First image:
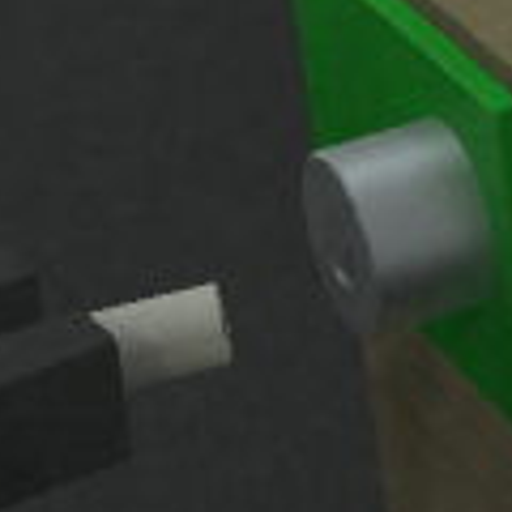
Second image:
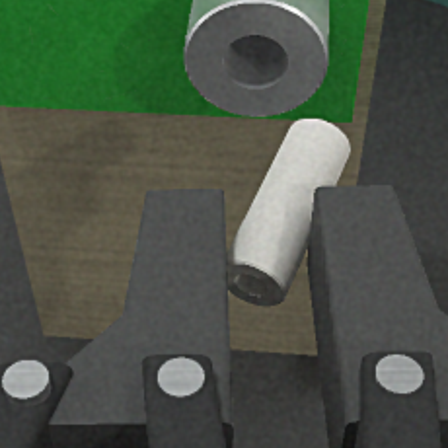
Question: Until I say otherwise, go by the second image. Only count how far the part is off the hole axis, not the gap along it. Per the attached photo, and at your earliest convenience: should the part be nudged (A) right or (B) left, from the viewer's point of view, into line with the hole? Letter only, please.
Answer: B
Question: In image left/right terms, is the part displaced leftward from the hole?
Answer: No
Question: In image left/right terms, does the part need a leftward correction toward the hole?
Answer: Yes
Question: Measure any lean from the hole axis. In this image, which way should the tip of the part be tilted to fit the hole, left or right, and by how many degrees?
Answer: Left, 17.7 degrees
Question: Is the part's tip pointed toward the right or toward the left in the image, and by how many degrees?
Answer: Toward the right, 17.7°
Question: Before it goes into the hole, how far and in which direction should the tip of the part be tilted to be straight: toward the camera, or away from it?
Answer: 5.5° away from the camera
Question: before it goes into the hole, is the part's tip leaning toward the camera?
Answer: yes
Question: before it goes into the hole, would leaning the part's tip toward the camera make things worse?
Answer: yes
